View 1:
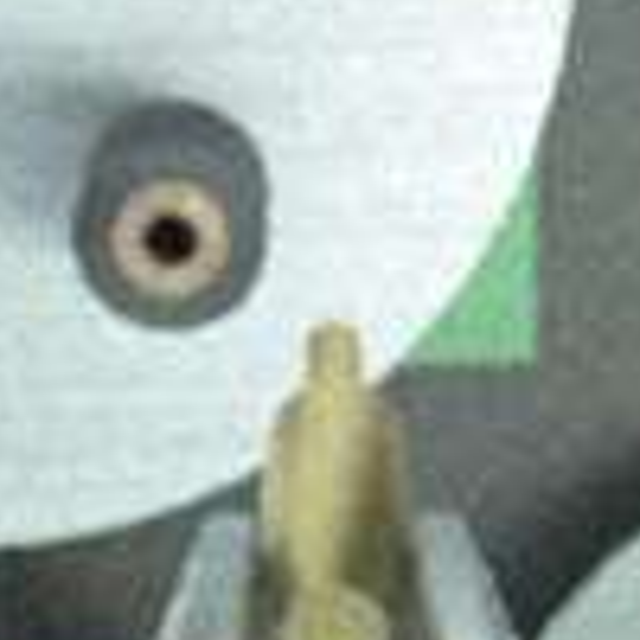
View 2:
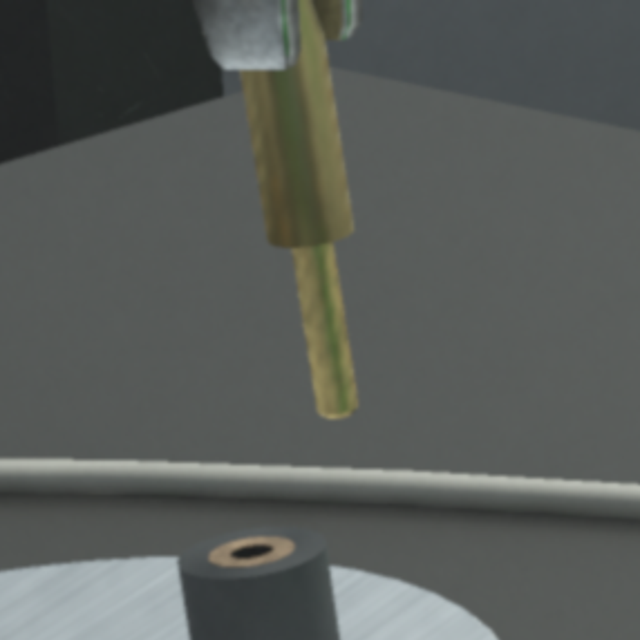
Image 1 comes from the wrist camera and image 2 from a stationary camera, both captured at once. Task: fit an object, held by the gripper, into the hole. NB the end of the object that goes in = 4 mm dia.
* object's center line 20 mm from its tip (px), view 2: (307, 214)
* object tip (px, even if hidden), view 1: (333, 343)
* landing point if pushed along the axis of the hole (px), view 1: (330, 296)
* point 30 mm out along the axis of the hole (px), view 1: (148, 387)
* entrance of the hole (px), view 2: (251, 552)
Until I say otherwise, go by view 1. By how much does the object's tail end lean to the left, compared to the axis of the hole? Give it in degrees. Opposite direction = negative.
+1
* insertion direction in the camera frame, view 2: [0.10, 0.94, 0.33]
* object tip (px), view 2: (338, 413)
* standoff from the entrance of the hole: 10 mm
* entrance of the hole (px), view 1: (170, 239)
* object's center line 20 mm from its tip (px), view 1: (334, 454)
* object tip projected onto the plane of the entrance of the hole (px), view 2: (353, 514)
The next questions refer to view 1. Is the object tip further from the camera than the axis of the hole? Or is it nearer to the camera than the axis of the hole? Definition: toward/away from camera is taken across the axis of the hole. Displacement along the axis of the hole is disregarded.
further
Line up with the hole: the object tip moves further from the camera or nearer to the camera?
nearer
